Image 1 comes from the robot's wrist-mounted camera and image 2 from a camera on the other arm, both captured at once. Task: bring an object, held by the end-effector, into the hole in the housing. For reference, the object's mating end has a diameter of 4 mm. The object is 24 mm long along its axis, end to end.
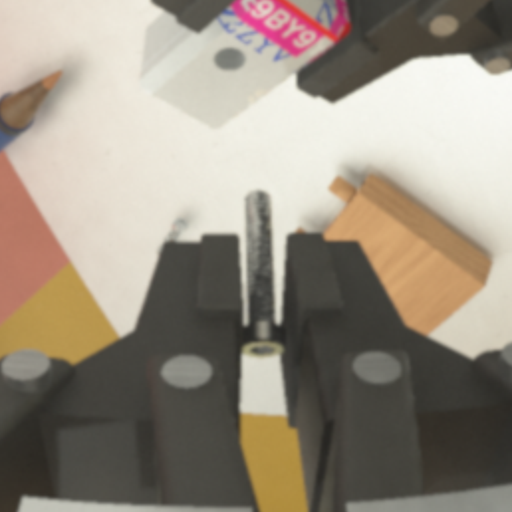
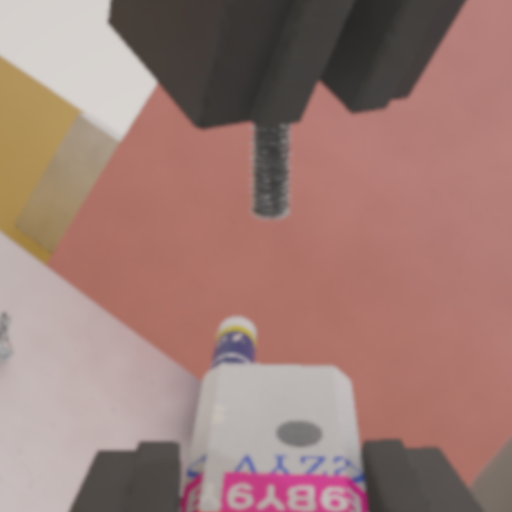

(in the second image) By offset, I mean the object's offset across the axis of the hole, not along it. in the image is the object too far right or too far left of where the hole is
too far left

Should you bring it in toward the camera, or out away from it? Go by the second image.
Out away from it
